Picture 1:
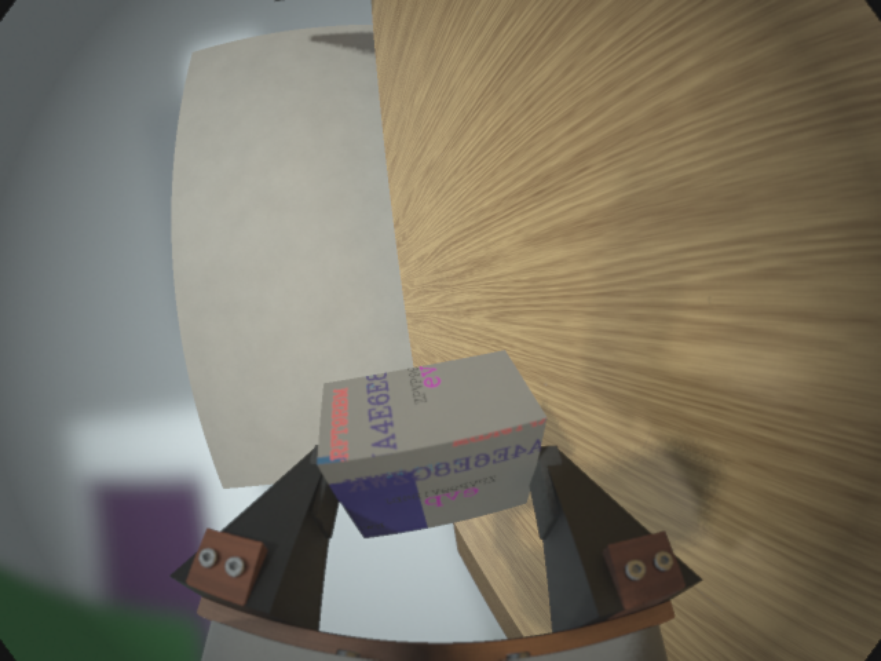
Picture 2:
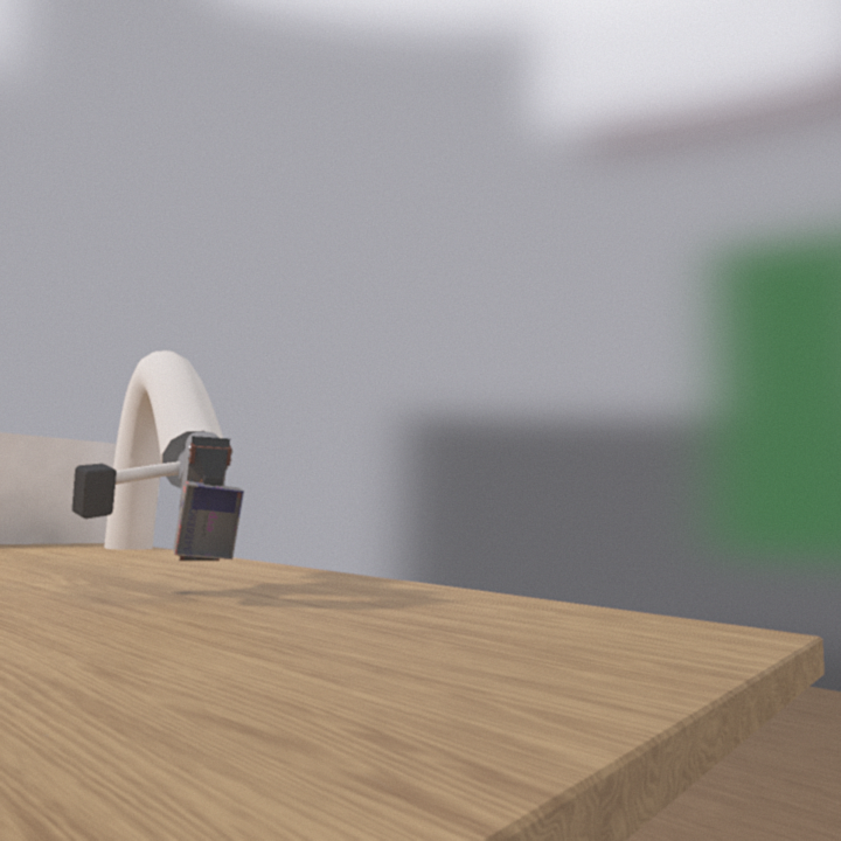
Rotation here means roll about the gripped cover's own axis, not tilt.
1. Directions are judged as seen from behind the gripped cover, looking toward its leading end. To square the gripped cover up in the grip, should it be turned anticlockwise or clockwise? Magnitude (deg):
4.4 deg clockwise
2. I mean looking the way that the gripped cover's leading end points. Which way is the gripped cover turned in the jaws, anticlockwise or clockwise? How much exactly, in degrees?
4.4 deg anticlockwise
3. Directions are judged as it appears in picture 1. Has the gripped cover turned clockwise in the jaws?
No
